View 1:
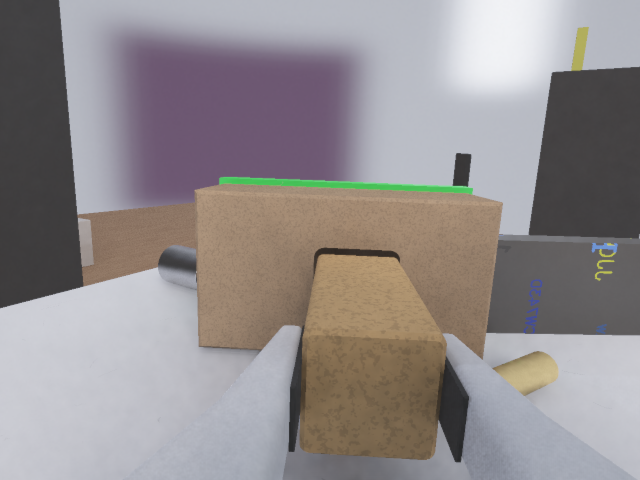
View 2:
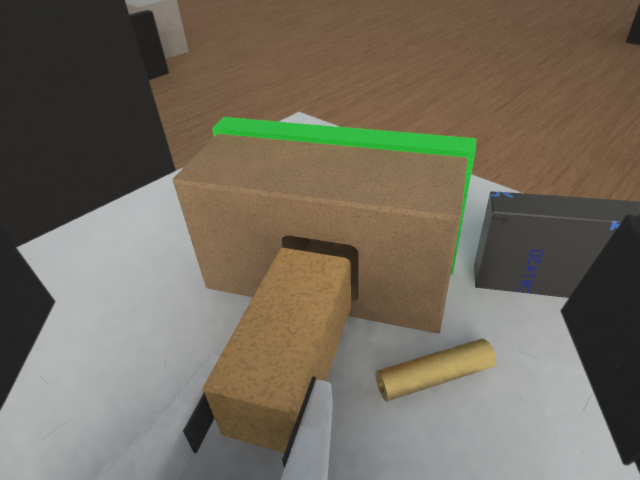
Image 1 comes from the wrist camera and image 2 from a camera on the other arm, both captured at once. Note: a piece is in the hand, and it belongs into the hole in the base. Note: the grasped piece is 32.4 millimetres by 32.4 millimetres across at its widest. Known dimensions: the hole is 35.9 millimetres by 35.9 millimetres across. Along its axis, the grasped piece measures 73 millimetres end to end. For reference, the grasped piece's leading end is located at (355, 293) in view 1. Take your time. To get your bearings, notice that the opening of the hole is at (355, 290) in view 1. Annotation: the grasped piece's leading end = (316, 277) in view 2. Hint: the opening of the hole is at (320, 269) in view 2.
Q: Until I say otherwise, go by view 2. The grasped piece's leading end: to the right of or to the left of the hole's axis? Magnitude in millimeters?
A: left, 0.3 mm
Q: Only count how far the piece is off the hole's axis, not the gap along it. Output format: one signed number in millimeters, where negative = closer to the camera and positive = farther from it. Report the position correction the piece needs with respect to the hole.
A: 0.7
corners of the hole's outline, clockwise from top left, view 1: (314, 247), (401, 251), (394, 332), (311, 327)
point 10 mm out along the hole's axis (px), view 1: (356, 298)
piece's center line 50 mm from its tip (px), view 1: (364, 351)
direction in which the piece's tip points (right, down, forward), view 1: [0.04, -0.20, 0.98]
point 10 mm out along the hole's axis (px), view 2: (314, 284)
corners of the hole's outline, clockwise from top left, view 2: (280, 234), (358, 246), (358, 302), (288, 289)
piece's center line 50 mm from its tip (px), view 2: (276, 369)
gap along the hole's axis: 6.2 mm
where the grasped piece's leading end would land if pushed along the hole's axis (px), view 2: (320, 268)
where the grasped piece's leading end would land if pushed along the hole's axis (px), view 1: (355, 288)
